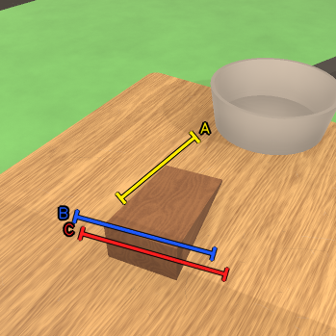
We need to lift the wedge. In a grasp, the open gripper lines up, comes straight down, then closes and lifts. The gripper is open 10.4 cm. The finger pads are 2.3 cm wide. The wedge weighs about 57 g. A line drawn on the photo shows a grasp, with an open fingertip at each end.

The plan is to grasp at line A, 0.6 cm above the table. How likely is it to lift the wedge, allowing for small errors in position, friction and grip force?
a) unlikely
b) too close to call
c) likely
a
